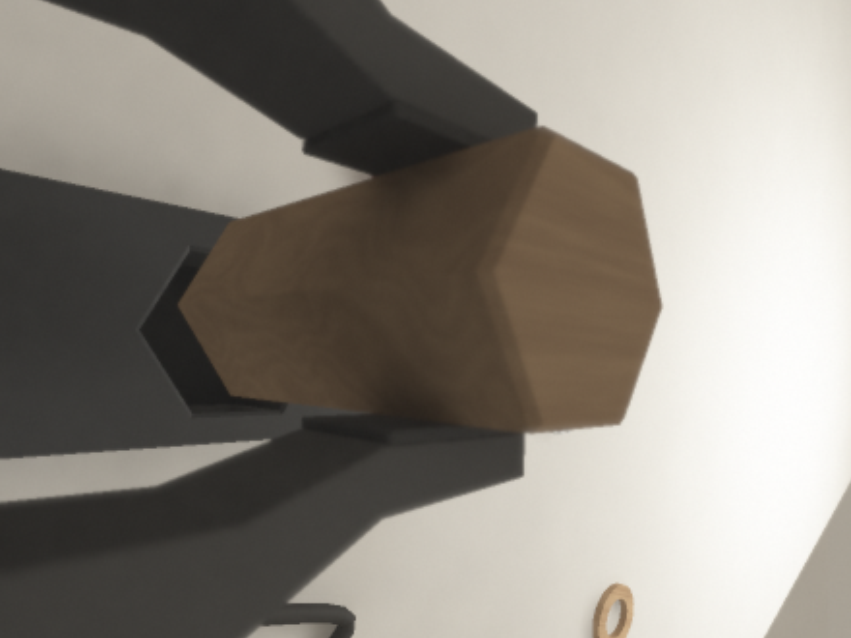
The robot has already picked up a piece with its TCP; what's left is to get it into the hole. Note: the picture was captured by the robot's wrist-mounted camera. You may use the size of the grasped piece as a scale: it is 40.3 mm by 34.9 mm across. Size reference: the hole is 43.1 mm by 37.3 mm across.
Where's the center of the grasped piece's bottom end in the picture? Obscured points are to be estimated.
[273, 314]

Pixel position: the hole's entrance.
[239, 335]

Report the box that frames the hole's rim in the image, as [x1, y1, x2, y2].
[147, 251, 313, 413]

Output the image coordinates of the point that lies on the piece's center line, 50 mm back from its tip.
[427, 303]

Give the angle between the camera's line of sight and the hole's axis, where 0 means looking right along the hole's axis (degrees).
24.9 degrees

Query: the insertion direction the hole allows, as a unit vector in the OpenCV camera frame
[-0.74, -0.09, 0.67]

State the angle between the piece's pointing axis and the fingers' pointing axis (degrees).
90.1 degrees

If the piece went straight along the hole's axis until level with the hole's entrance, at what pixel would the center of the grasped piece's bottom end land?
[231, 317]

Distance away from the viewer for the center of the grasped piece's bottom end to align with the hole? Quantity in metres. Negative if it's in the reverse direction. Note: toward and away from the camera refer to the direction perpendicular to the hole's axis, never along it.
0.0012

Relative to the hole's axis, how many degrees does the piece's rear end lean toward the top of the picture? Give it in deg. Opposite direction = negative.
0.0
